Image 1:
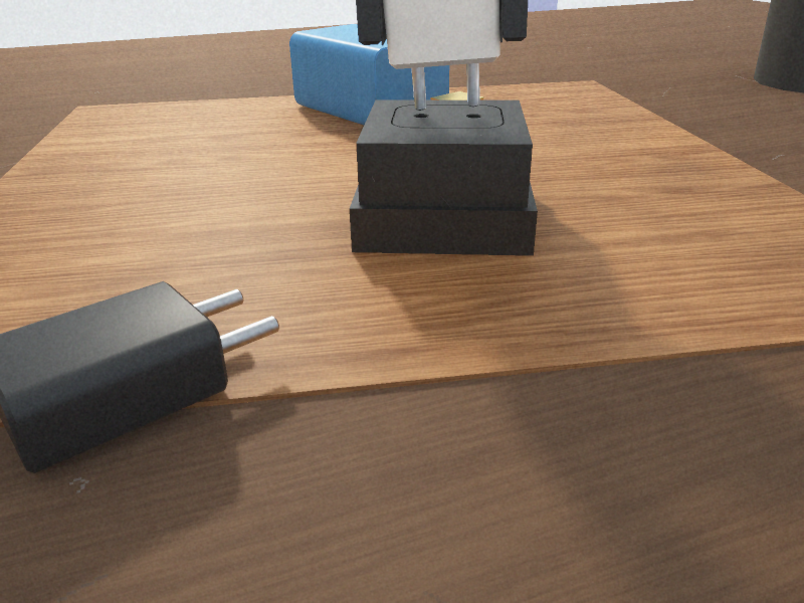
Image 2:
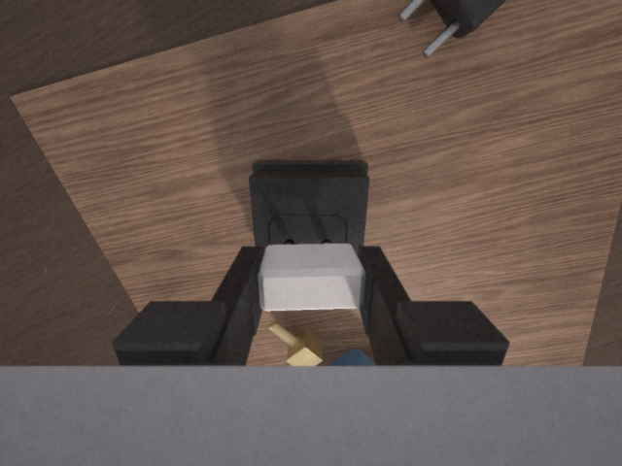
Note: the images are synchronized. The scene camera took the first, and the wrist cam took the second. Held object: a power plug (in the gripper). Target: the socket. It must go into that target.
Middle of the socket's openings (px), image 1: [447, 115]
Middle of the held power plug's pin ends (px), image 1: [447, 107]
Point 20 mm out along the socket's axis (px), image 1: [448, 57]
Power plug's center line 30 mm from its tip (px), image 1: [442, 18]
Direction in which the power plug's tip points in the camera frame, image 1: [0.09, 0.83, 0.55]
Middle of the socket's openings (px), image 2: [307, 243]
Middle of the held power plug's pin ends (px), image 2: [307, 246]
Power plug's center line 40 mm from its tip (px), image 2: [312, 288]
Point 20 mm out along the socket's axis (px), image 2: [306, 263]
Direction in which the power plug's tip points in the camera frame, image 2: [-0.05, -0.33, 0.94]
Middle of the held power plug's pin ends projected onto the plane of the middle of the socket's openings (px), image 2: [308, 243]
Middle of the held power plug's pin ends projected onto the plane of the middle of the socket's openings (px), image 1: [447, 115]
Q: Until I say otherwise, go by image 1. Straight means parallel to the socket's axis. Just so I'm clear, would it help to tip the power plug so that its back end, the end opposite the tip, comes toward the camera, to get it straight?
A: No
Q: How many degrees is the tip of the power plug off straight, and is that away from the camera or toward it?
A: 3.9°, away from the camera
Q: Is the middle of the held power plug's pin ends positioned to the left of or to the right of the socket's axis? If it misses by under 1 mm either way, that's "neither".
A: neither
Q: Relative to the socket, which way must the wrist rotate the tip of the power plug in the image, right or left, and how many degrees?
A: Left, 4.1 degrees
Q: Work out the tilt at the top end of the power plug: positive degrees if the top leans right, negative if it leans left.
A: -4.1°
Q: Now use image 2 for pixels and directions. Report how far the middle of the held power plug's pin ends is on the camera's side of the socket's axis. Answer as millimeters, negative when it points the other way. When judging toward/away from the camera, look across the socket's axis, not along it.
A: 0.2
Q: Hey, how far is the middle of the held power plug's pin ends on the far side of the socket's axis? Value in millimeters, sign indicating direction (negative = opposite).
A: -0.2
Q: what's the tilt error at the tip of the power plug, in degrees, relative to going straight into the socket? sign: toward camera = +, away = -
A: -4.2°
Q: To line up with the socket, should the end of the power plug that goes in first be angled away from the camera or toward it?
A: toward
